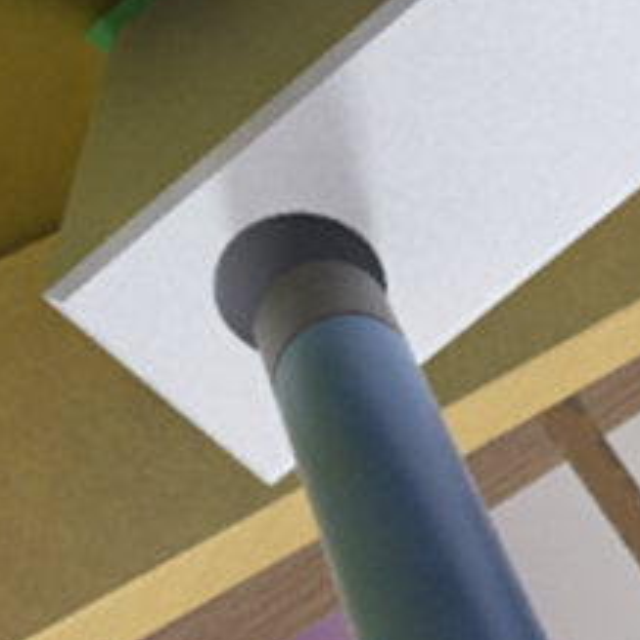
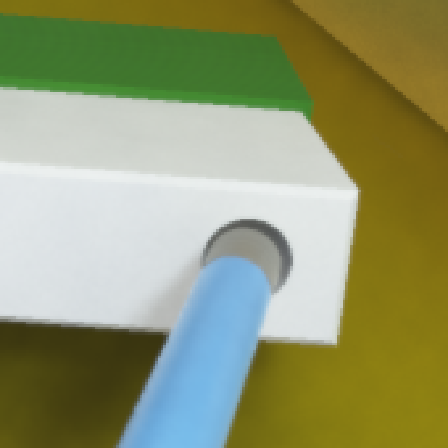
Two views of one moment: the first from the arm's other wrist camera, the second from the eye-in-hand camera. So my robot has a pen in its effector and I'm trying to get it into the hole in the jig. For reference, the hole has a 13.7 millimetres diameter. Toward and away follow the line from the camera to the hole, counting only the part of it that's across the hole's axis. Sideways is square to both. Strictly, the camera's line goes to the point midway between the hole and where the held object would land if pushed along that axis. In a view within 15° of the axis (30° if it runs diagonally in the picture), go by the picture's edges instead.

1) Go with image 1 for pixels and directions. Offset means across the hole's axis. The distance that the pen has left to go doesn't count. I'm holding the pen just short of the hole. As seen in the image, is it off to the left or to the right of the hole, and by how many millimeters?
To the right, 2 mm
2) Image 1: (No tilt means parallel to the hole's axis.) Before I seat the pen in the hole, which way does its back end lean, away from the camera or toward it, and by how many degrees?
Toward the camera, by 12.6 degrees.
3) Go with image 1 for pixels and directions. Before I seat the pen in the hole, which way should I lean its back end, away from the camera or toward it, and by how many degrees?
Away from the camera, by 12.6 degrees.
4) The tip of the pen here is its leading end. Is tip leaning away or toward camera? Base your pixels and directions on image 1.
away
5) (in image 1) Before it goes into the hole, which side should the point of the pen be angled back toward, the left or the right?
It should be angled back toward the right.
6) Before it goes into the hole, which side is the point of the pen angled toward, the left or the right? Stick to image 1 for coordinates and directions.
It's angled toward the left.
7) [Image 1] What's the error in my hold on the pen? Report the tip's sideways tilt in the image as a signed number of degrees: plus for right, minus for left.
-9.0°
